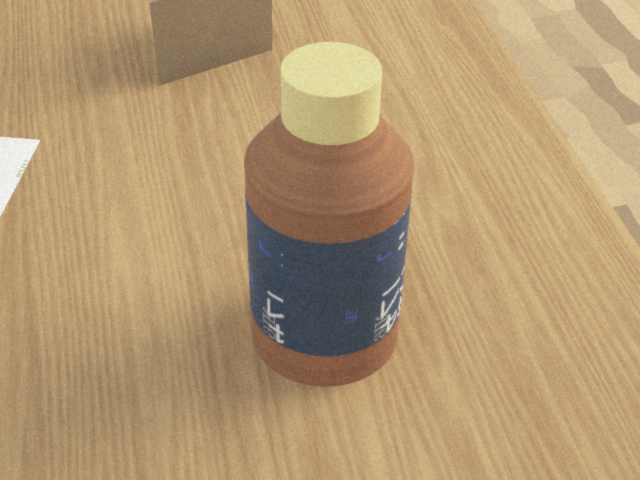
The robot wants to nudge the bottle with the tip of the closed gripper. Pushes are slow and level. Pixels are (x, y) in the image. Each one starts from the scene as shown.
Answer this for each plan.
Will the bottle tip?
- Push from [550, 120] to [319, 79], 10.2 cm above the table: Yes.
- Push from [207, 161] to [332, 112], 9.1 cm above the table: Yes.
